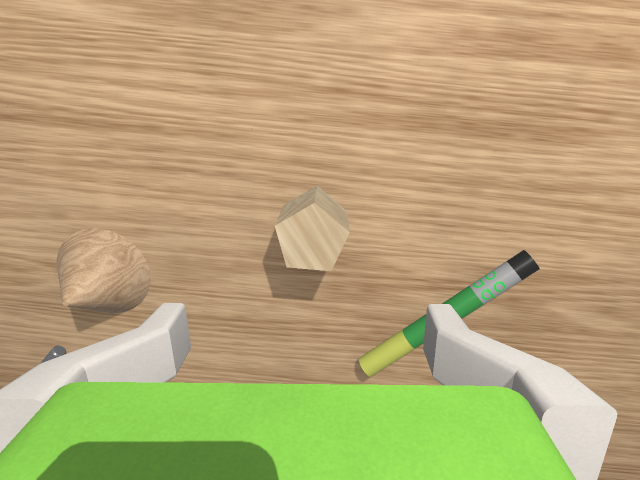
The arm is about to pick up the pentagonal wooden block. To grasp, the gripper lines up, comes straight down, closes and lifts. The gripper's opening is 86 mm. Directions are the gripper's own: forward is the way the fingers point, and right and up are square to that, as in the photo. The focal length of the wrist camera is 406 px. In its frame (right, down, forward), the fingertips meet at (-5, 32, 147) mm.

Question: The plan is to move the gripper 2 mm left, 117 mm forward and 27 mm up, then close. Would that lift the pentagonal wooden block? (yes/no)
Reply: no
